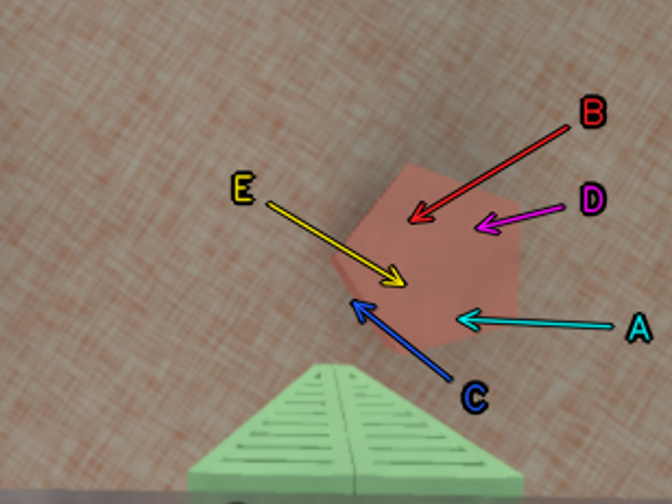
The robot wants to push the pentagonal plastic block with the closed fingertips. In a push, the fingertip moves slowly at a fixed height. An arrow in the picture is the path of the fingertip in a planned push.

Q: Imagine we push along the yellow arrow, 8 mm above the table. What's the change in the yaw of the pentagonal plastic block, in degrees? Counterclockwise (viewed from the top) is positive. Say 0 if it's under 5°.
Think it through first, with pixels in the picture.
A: The push goes from [269, 203] to [402, 284].
In the picture, it goes mostly right.
The center of mass is at [426, 262]. Projected to the push's height, it's at [421, 263].
The push's line passes below the center of mass.
Pushing right, below the center of mass, turns it counterclockwise.
Answer: 50
